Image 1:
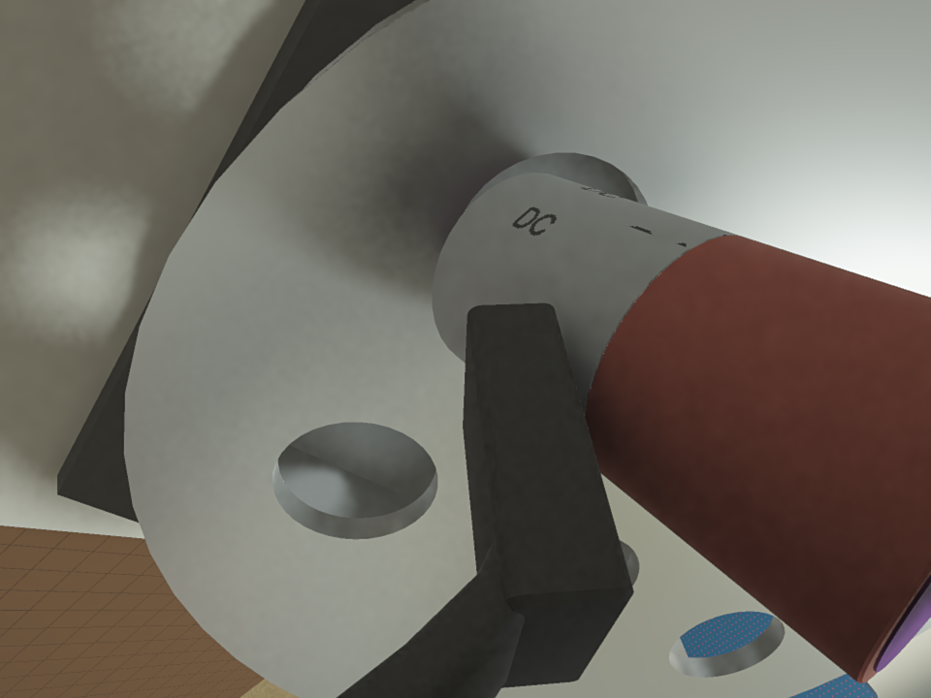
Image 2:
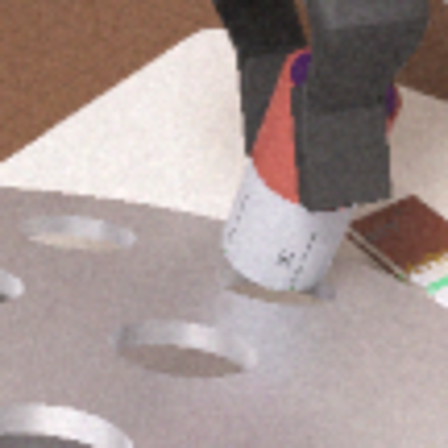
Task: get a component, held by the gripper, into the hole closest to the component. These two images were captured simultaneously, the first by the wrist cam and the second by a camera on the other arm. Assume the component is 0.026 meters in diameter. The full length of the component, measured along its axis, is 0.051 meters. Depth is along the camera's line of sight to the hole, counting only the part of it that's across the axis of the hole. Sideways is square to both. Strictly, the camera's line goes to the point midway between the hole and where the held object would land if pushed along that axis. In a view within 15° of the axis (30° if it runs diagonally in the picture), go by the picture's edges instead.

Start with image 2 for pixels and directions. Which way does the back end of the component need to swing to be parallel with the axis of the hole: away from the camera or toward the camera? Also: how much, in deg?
27° away

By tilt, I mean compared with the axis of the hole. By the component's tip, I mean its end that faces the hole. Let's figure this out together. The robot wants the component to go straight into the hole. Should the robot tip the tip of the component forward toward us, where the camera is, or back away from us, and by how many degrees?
Forward toward us, 27 degrees.
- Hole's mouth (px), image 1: [553, 257]

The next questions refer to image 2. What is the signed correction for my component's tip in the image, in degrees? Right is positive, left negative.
10°

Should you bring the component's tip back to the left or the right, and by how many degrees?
The right, 10°
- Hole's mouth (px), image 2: [276, 283]
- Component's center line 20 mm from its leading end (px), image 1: [636, 340]
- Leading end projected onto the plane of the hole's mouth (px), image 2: [270, 275]
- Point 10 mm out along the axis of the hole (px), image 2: [283, 242]
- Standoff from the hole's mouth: 6 mm
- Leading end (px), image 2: [274, 250]
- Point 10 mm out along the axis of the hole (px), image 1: [570, 289]

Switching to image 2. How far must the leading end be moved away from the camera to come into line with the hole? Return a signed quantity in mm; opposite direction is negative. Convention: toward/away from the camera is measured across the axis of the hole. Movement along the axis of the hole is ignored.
-6
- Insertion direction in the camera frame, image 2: [-0.15, 0.97, 0.21]
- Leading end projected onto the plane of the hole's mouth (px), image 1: [509, 256]

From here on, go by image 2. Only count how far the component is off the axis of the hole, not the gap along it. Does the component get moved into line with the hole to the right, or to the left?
right

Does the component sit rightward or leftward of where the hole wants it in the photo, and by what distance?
Leftward, 2 mm
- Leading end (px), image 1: [517, 275]
